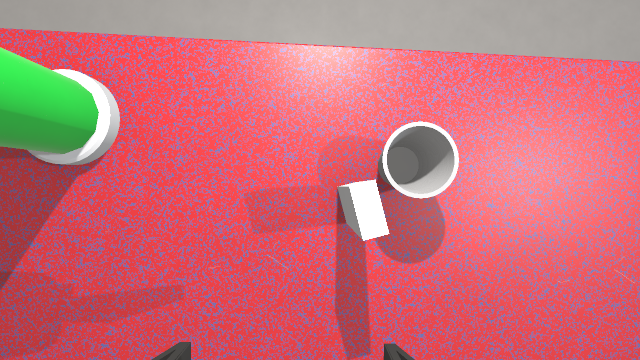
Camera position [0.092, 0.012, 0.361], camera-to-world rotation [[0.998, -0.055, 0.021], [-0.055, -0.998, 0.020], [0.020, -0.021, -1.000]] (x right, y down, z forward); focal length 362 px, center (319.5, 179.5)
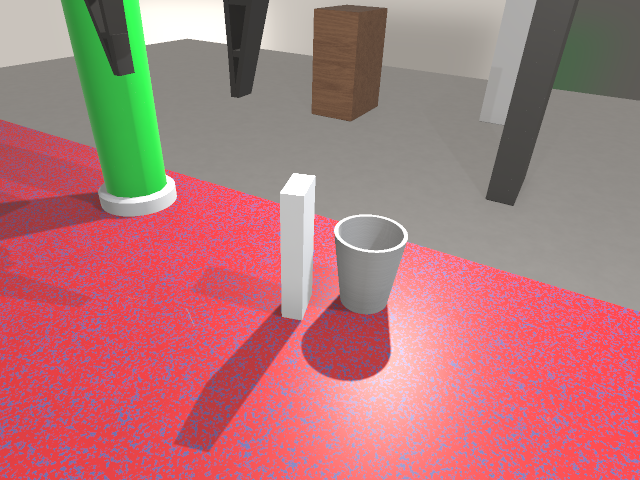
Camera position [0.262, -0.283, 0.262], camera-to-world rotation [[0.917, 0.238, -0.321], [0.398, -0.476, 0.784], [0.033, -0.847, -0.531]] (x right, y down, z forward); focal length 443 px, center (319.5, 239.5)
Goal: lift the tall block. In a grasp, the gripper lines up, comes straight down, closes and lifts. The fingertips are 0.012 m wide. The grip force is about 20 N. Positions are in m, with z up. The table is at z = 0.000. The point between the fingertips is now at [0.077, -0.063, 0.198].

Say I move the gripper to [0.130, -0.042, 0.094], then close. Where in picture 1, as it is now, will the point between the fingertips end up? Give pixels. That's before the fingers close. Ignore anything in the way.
[368, 258]

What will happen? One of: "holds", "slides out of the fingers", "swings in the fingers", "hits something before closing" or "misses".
misses

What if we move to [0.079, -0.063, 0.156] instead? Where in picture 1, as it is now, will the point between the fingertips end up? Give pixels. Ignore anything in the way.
[296, 322]

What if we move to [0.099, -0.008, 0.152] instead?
[326, 220]
